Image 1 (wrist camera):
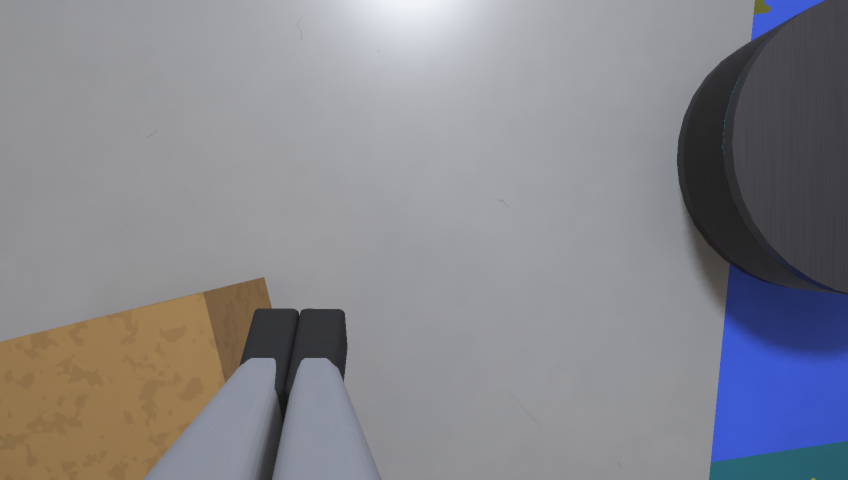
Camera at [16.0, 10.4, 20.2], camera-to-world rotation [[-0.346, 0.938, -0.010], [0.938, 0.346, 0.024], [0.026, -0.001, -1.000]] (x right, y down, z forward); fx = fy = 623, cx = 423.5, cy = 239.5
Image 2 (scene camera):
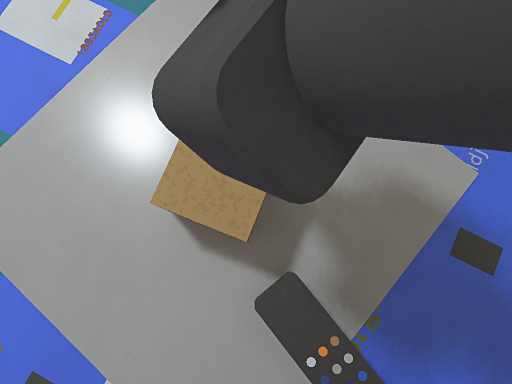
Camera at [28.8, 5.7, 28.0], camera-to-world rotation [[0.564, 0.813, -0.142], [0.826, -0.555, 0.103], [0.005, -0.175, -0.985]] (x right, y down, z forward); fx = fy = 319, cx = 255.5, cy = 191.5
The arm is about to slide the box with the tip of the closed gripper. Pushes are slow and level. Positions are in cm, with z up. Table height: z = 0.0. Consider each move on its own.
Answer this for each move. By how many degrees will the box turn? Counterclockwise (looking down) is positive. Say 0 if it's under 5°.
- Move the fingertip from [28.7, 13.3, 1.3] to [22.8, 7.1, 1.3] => 14
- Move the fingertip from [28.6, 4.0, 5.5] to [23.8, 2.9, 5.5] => -11
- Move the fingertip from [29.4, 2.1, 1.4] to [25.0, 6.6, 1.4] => 26
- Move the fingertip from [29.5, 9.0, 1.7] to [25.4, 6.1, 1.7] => -14
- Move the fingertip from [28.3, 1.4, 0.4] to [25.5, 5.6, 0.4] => 22
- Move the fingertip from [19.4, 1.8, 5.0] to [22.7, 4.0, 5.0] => 14
